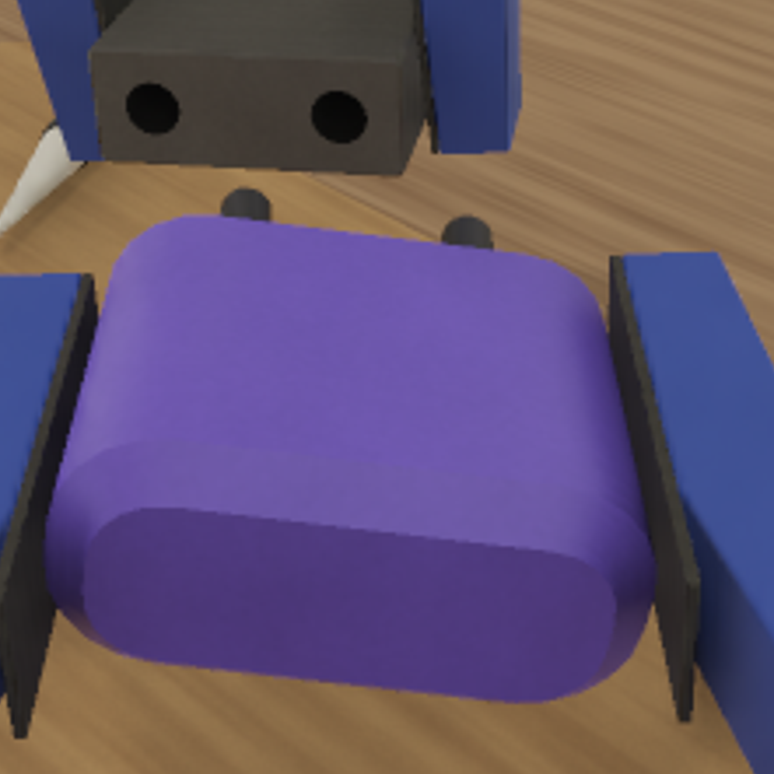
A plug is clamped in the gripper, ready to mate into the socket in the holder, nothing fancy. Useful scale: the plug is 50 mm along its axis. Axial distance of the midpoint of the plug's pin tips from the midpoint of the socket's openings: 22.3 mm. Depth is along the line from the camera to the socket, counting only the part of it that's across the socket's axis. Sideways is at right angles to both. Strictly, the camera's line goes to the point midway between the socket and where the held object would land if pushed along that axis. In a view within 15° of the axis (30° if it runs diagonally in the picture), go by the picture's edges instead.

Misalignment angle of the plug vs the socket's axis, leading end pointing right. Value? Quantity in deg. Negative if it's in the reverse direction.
-10

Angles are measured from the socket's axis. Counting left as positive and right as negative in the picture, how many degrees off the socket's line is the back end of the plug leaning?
-10°

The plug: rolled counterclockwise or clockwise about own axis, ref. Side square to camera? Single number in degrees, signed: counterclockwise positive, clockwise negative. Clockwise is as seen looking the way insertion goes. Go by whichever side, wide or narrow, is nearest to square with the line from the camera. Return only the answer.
-7

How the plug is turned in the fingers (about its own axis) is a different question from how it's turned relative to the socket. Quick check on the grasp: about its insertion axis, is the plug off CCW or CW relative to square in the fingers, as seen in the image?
CW

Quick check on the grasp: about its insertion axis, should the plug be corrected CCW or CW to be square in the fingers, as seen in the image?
CCW

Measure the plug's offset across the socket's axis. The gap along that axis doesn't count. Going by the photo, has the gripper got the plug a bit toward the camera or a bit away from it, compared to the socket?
A bit toward the camera, 8.1 mm.

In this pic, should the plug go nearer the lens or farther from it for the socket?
Farther

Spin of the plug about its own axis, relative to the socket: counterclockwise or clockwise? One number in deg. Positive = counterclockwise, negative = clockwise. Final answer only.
-10

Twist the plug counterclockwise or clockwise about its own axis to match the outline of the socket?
Counterclockwise
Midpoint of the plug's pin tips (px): [356, 221]
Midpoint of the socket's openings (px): [244, 113]
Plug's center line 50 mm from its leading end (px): [349, 605]
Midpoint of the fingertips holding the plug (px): [353, 324]
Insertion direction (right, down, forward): [0.21, -0.48, 0.85]
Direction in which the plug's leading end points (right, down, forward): [0.02, -0.49, 0.87]
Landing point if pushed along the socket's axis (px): [404, 115]
